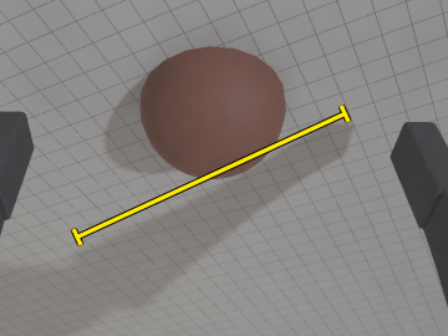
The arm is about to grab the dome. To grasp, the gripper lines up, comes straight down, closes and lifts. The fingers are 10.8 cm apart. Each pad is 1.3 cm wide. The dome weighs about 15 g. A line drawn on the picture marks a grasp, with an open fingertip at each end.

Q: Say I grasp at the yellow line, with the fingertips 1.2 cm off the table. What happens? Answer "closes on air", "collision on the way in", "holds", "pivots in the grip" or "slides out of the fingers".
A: slides out of the fingers
